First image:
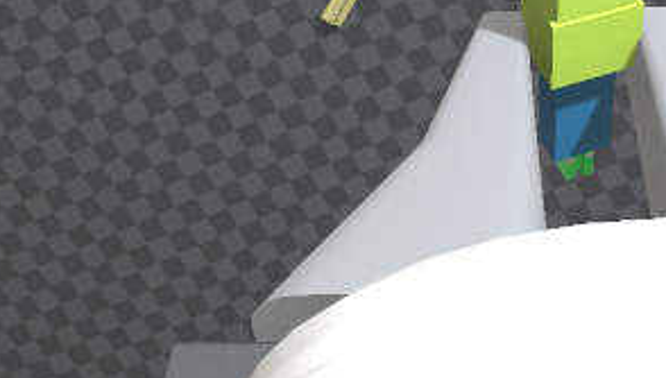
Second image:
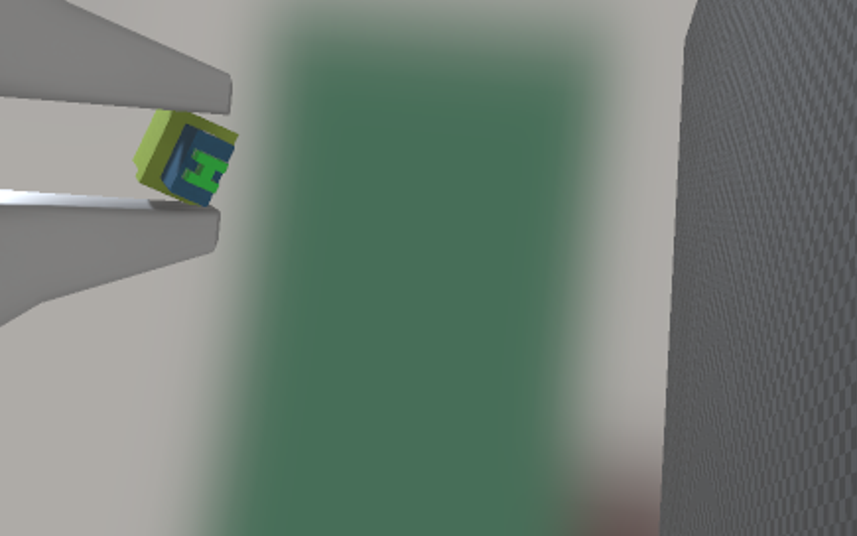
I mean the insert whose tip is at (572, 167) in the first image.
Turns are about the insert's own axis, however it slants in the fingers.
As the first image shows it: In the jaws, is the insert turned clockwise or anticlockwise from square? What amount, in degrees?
Anticlockwise, 20°
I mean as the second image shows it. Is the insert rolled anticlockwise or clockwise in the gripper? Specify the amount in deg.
Clockwise, 20°
